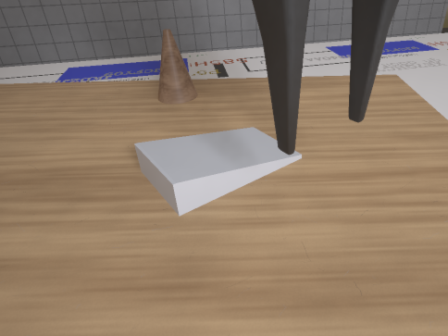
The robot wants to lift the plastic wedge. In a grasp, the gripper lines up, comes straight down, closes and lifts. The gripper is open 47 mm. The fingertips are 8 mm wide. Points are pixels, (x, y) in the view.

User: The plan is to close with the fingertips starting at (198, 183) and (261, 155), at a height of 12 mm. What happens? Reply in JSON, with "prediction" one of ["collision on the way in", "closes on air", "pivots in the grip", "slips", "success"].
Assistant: {"prediction": "collision on the way in"}
